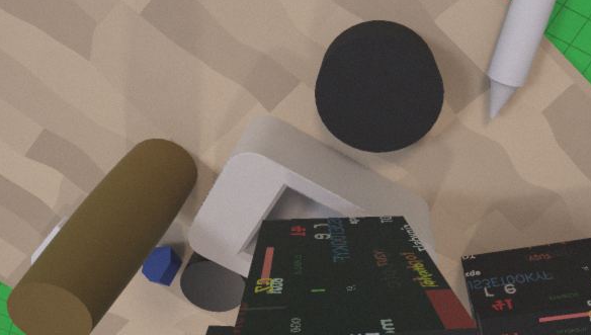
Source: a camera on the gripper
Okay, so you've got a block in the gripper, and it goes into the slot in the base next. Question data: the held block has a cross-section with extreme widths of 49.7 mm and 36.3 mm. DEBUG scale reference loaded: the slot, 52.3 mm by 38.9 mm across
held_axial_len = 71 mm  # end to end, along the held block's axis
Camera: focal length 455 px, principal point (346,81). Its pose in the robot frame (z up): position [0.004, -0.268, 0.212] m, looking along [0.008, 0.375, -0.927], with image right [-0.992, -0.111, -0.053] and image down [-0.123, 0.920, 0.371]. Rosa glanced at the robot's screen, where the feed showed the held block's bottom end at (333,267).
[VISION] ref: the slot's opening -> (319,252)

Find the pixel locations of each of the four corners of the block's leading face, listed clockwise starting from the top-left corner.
(262,219), (402,215), (401,314), (262,321)
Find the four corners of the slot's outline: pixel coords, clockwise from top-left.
(286,189), (399,249), (349,308), (241,254)
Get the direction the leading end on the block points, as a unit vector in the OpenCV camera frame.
[-0.10, -0.03, 0.99]
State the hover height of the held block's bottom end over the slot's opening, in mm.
21 mm
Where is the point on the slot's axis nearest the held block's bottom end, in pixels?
(313,293)
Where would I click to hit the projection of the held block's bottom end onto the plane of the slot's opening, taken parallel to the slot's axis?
(337,228)
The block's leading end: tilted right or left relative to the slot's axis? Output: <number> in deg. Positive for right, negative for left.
-6
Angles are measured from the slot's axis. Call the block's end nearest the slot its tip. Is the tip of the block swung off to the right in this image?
No.
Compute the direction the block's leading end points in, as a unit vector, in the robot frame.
[0.11, 0.35, -0.93]
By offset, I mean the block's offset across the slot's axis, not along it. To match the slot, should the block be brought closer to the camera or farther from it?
Farther
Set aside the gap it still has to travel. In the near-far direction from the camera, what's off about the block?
It's too near the camera.
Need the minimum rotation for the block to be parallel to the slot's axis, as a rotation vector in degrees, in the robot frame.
[-21, 6, 0]
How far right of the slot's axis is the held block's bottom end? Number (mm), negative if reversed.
+6
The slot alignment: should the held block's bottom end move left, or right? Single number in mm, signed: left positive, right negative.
+6
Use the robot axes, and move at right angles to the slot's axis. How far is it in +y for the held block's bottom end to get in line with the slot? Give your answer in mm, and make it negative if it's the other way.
+13
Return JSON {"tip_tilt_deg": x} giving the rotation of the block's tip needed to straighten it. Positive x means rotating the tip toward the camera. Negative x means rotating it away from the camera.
{"tip_tilt_deg": 21}
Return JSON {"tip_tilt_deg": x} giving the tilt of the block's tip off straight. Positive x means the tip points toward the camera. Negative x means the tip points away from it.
{"tip_tilt_deg": -21}
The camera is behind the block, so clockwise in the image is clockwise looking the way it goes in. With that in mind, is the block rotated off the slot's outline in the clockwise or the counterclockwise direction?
It's rotated off in the counterclockwise direction.
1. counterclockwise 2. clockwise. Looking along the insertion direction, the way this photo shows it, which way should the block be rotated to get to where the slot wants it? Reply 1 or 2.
2
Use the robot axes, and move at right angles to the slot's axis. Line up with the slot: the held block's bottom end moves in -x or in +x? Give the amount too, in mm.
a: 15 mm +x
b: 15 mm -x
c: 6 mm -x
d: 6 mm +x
d
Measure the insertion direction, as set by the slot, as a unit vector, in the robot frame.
[0.00, 0.00, -1.00]
